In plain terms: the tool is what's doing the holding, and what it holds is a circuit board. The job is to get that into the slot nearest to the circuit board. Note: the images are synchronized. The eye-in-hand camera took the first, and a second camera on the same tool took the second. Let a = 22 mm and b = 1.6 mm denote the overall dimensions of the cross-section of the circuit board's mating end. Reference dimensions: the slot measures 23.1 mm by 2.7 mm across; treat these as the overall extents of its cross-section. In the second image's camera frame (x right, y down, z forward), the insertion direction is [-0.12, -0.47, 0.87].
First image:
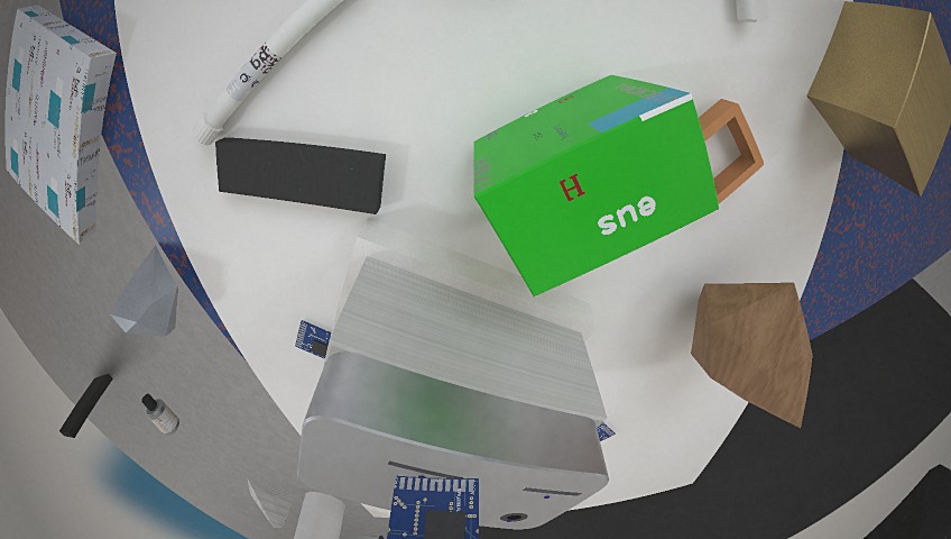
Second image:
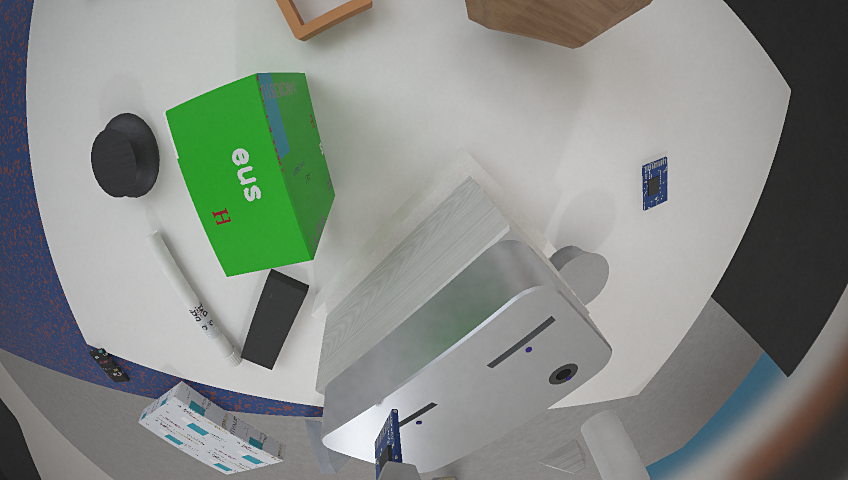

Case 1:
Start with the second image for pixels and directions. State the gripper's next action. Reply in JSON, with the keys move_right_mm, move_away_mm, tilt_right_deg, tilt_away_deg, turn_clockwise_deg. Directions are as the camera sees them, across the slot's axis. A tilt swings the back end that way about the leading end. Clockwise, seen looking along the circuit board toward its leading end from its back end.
{"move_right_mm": 7.8, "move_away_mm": 7.6, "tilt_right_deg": 0, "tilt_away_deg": -1, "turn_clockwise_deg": 26}
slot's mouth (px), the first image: (425, 471)
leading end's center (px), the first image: (437, 478)
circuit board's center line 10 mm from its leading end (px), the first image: (434, 512)
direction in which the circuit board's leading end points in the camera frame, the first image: [0.01, -0.55, 0.84]
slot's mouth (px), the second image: (409, 418)
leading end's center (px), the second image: (385, 426)
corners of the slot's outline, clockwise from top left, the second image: (384, 430), (431, 402), (437, 404), (390, 432)
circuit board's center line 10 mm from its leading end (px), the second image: (387, 456)
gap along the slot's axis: 6.8 mm
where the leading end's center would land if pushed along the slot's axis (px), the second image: (384, 408)
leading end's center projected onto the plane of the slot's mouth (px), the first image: (438, 457)
